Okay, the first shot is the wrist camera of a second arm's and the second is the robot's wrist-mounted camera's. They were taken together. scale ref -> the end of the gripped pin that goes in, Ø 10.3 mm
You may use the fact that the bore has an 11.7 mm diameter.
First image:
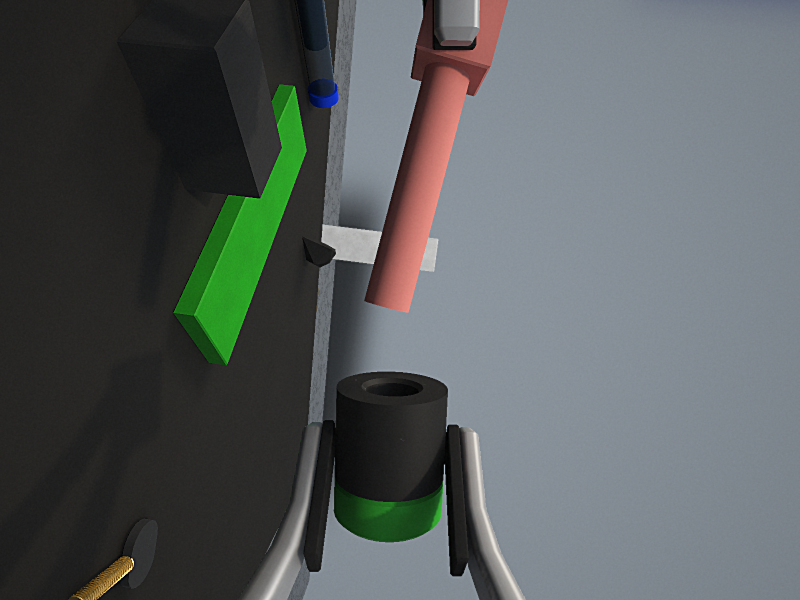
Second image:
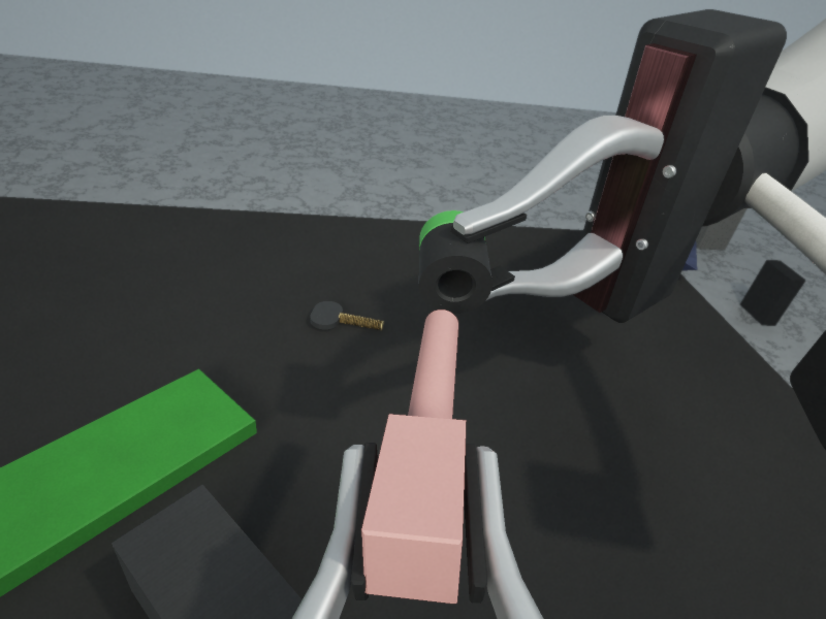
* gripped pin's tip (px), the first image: x=386, y=306
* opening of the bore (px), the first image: x=392, y=386
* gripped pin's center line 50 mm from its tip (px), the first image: x=443, y=89
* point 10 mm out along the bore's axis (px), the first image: x=394, y=342
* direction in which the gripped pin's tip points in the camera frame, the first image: [-0.25, 0.97, 0.02]
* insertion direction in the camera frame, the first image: [-0.04, 0.99, 0.13]
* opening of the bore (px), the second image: x=455, y=286
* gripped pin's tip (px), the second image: x=441, y=324
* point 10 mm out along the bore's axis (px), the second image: x=456, y=305
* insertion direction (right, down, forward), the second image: [0.02, -0.65, 0.76]
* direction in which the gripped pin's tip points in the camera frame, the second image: [0.11, -0.46, 0.88]
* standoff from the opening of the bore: 17.0 mm
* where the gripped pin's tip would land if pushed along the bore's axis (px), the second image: x=440, y=290
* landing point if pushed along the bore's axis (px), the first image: x=383, y=379
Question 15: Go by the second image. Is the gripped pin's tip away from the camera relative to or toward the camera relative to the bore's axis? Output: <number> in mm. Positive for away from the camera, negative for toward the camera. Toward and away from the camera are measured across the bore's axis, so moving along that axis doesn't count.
1.5
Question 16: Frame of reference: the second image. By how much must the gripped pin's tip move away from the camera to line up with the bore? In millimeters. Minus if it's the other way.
-1.5
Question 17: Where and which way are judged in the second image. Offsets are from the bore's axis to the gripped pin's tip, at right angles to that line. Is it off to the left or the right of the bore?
left
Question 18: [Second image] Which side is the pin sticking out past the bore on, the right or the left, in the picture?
left
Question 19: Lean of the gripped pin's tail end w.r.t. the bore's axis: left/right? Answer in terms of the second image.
left
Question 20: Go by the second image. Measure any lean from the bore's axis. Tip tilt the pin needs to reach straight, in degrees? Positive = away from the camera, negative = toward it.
-13.2°
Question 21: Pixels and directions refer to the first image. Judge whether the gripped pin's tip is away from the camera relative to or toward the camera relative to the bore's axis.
away
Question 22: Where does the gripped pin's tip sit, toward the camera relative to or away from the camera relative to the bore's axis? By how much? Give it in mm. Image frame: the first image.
away, 4.9 mm
